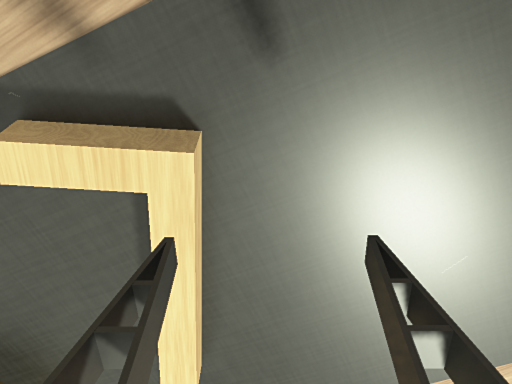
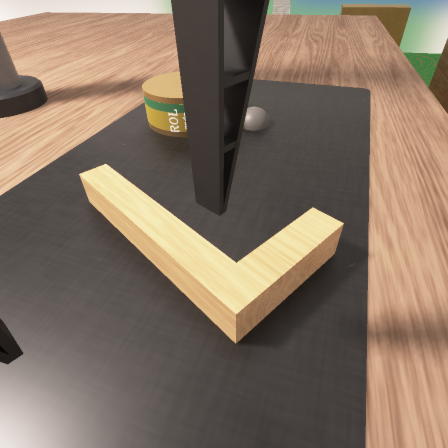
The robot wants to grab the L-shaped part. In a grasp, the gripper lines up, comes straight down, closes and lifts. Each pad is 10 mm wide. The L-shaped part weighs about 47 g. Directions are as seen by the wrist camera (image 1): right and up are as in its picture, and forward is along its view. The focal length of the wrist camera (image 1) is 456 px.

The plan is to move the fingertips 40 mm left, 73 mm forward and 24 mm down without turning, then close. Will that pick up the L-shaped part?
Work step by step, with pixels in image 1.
Open fingertips: [116, 282] and [240, 281]
Their height above the table: 15 mm
Way in: clear.
The fingers overlap it by 7 mm from their tips.
Width at the pads: 18 mm
Once gripped, the pads press on it head-on.
Weight: about 47 g
Center of mass: [153, 247], 19 mm horizontally from the middle of where it's gripped
The pads can hold that.
Answer: Yes

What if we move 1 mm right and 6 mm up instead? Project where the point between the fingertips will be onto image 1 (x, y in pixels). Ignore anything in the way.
[274, 230]

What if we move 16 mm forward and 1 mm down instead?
[268, 247]
